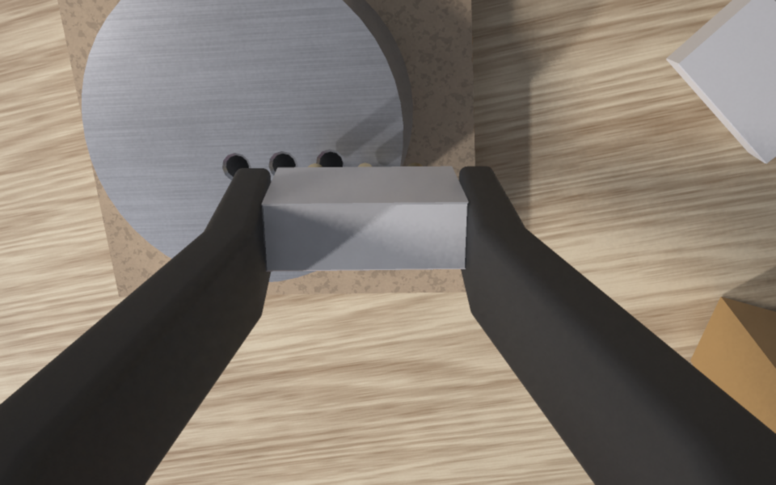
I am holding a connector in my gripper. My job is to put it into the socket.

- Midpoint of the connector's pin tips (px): [365, 172]
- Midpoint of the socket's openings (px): [283, 165]
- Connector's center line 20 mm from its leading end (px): [365, 196]
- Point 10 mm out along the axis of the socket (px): [272, 176]
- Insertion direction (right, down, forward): [0.11, -0.35, 0.93]
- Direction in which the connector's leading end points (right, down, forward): [-0.03, -0.35, 0.94]
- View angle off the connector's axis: 15°
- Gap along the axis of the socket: 3.2 mm
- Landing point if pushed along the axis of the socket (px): [367, 169]
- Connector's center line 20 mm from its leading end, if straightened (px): [352, 196]
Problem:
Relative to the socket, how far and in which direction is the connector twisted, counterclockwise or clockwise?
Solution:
It's twisted 4° clockwise.
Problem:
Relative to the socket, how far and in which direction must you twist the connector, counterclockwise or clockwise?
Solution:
Twist it 4° counterclockwise.
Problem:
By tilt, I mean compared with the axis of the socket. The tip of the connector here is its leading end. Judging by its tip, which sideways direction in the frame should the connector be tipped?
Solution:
Right
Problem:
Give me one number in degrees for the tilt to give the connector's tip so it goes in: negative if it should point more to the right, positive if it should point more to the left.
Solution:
-8°
